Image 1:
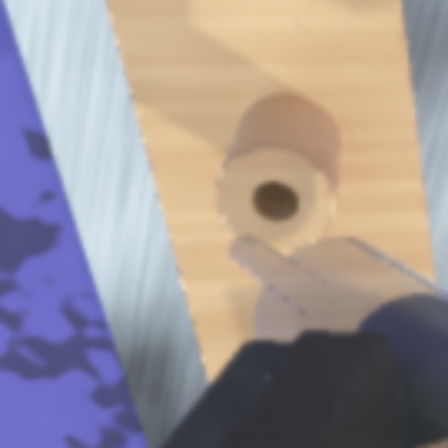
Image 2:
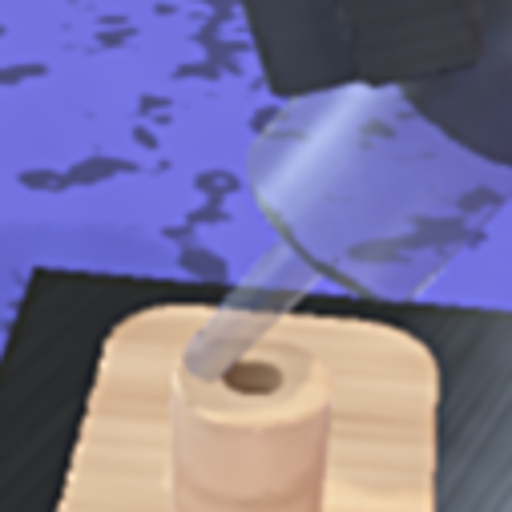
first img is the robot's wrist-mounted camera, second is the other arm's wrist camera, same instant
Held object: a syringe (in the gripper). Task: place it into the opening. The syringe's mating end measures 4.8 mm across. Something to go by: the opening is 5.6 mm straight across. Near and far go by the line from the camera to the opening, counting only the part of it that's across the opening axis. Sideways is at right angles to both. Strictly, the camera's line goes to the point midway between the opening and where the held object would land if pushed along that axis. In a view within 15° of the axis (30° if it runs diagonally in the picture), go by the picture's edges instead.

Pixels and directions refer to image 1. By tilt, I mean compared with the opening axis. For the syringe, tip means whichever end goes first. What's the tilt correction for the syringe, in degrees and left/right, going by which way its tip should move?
31.7° right
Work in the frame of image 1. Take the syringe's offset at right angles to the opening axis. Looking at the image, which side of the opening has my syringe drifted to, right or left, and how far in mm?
Left, 2.1 mm
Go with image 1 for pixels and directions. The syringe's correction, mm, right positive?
2.1 mm
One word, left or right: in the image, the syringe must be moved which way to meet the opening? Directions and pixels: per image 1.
right
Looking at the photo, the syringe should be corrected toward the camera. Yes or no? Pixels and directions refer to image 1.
Yes
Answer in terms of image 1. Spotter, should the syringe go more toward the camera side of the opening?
Yes
